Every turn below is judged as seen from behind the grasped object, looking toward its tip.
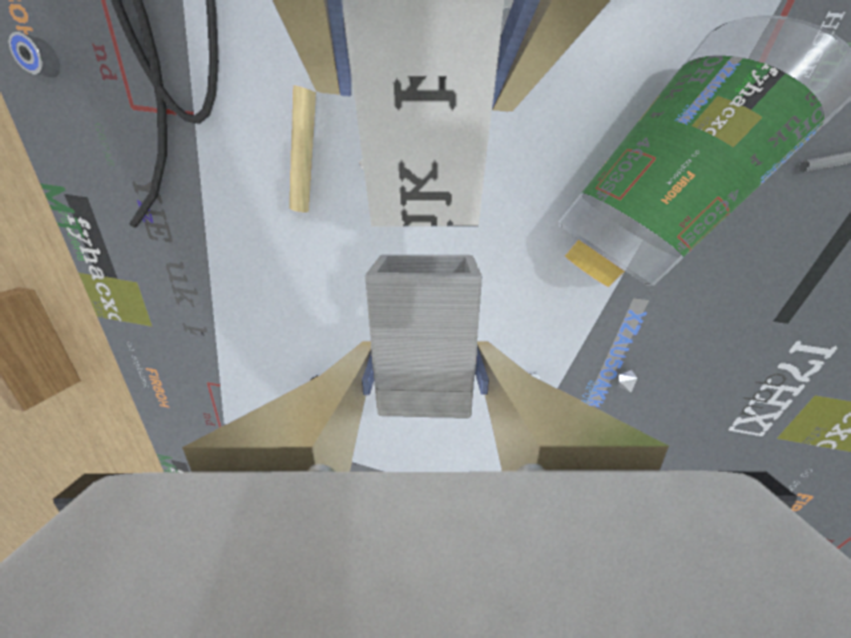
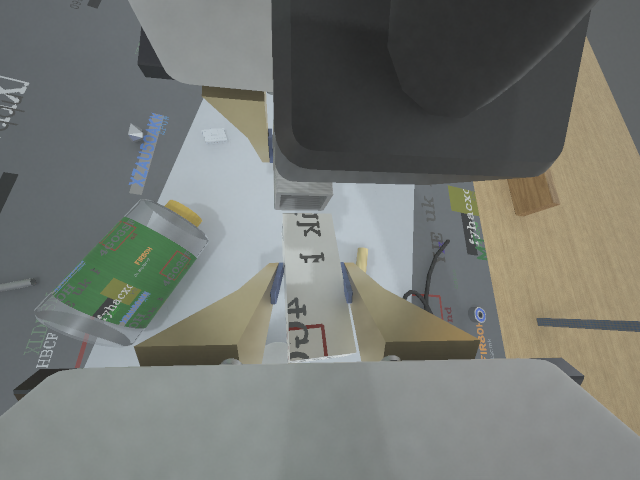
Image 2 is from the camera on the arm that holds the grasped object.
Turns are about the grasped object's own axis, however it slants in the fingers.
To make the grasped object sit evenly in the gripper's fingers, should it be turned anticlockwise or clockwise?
anticlockwise
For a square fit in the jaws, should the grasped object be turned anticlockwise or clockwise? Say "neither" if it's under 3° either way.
anticlockwise
